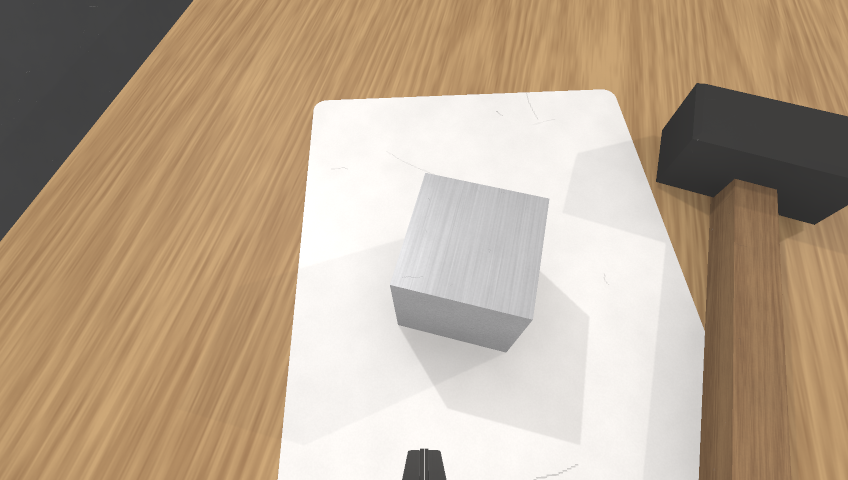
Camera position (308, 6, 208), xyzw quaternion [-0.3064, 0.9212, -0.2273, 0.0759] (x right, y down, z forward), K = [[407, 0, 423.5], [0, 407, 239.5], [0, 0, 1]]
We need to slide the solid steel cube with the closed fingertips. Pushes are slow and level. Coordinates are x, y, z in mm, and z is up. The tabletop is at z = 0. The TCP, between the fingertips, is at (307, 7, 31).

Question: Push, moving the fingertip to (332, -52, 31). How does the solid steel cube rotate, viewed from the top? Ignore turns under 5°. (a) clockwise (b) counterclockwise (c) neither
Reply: c
